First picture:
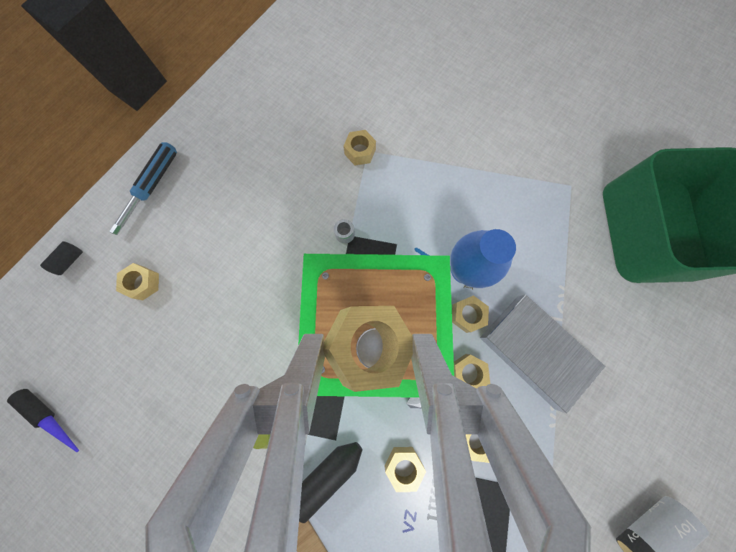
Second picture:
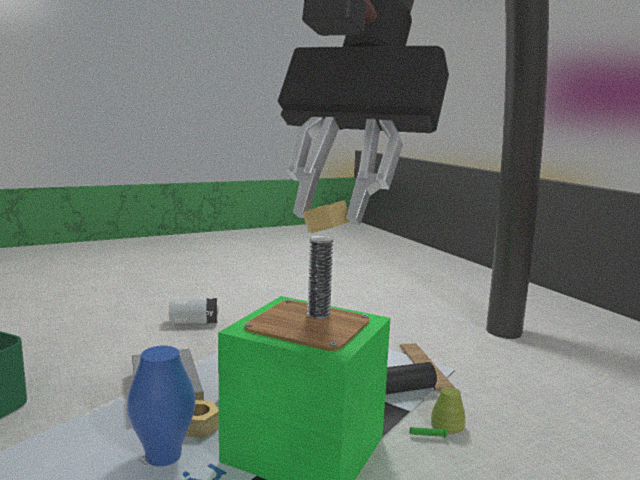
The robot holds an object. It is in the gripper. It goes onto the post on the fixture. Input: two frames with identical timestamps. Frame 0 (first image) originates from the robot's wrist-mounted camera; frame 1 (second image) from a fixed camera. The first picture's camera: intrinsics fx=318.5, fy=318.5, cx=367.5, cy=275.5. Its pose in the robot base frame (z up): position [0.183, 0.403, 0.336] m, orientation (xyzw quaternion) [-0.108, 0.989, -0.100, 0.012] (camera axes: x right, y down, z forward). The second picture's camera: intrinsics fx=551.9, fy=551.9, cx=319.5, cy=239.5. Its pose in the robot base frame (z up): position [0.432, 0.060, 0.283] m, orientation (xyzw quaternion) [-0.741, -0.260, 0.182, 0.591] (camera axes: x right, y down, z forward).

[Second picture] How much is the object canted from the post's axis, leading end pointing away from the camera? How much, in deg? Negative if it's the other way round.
-9
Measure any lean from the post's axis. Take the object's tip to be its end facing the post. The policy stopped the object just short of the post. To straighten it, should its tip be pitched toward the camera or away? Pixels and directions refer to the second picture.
Its tip should be pitched away from the camera.
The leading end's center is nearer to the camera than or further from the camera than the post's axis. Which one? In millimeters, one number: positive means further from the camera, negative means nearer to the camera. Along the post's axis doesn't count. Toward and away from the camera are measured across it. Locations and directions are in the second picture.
-4.0
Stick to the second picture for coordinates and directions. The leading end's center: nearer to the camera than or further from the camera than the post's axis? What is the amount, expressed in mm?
nearer, 4.0 mm
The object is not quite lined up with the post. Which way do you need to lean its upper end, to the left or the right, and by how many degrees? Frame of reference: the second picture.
To the right, 18°
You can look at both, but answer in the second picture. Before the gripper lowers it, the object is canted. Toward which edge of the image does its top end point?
Left
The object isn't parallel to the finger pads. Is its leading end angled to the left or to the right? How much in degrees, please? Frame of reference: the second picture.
right, 20 deg
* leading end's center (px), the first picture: (361, 345)
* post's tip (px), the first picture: (376, 348)
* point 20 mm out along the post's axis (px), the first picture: (377, 349)
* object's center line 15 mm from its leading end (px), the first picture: (373, 346)
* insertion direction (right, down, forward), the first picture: [0.00, 0.20, 0.98]
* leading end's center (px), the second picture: (329, 227)
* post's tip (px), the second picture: (321, 238)
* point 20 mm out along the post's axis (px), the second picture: (322, 213)
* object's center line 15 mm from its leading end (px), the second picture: (324, 208)
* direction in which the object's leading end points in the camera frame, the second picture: [0.27, 0.96, 0.08]
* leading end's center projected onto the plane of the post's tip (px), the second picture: (328, 239)
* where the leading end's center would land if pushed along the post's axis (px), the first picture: (362, 345)
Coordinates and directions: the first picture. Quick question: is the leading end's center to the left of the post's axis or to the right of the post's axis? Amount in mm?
left, 6.9 mm
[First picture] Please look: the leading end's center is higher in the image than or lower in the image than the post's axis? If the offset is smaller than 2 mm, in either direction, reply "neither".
neither
